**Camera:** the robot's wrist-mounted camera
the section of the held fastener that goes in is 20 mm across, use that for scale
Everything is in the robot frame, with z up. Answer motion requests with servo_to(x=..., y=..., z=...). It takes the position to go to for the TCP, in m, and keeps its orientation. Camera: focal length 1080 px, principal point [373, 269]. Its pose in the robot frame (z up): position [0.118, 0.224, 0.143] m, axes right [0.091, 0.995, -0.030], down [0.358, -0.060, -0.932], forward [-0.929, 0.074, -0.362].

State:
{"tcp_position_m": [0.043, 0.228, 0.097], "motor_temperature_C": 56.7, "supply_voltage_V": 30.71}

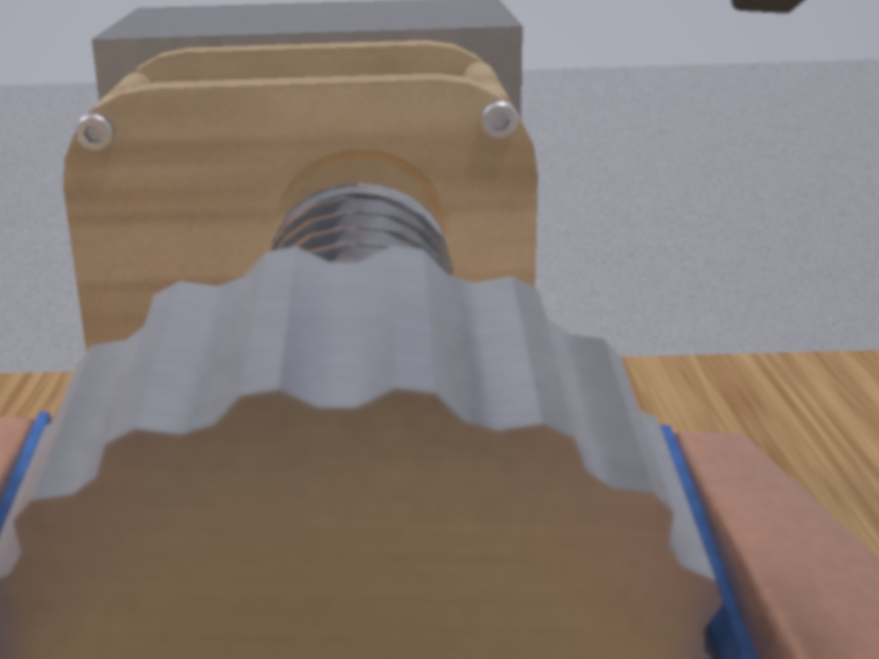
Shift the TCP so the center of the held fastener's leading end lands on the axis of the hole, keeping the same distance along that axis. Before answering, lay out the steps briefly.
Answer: Now at [0.043, 0.228, 0.097]
Move by [0.000, 0.000, -0.008]
x: 0.043 + 0.000 = 0.043
y: 0.228 + 0.000 = 0.228
z: 0.097 - 0.008 = 0.089
Final answer: servo_to(x=0.043, y=0.228, z=0.089)
